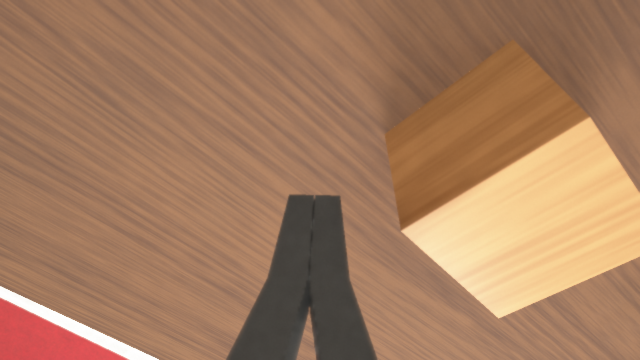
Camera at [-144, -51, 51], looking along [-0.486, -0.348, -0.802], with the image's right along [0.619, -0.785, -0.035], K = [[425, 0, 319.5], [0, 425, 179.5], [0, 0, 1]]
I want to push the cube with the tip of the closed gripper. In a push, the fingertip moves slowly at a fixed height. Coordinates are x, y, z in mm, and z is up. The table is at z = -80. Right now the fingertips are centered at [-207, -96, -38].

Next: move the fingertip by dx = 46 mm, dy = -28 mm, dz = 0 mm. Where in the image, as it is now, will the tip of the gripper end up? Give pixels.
[516, 159]

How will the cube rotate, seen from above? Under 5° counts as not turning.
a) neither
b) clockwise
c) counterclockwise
b
